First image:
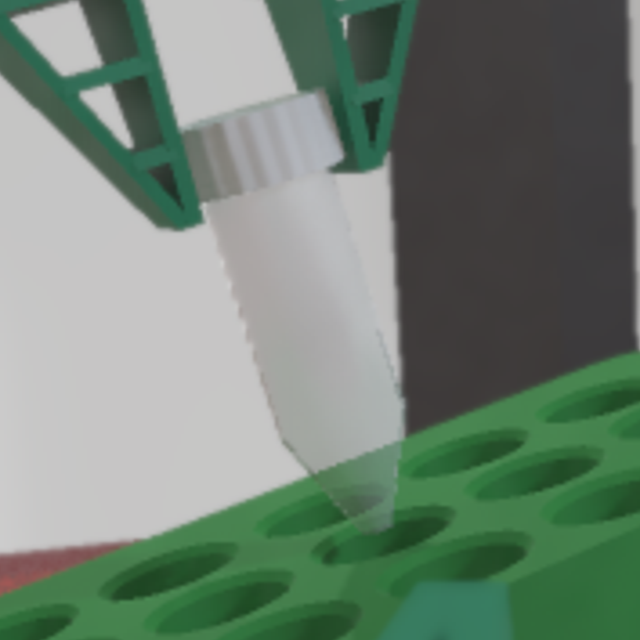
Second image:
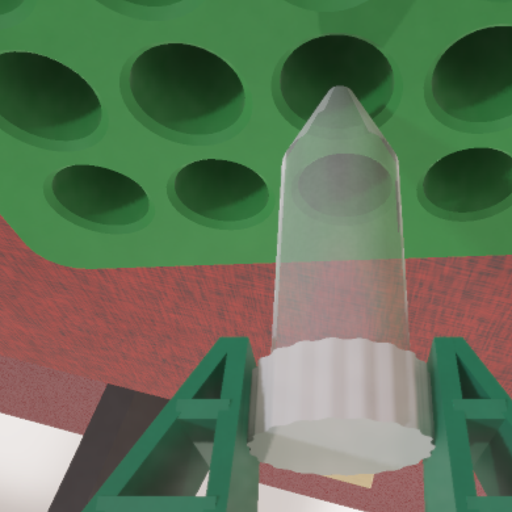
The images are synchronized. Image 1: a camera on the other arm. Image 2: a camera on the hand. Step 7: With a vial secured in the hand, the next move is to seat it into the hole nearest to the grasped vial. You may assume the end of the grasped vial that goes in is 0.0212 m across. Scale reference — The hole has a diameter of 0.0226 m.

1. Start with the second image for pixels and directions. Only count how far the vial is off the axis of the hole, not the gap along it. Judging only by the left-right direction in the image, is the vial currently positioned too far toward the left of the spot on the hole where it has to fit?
No
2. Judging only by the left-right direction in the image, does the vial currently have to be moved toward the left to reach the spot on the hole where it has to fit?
Yes
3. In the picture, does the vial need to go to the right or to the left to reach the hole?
It needs to go to the left.
